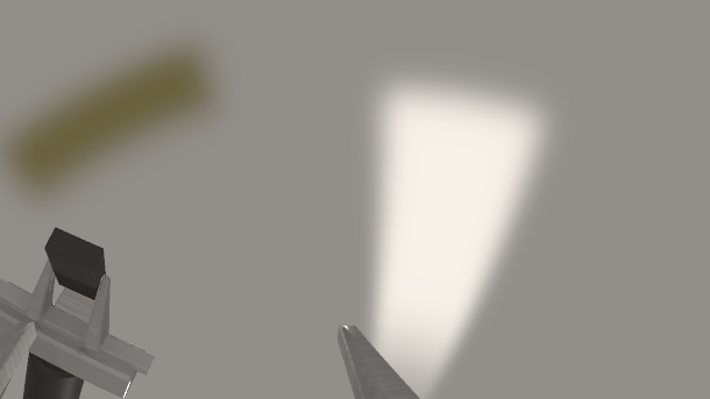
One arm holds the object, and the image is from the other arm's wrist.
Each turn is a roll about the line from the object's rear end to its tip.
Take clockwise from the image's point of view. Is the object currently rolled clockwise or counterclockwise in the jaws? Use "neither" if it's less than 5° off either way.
neither
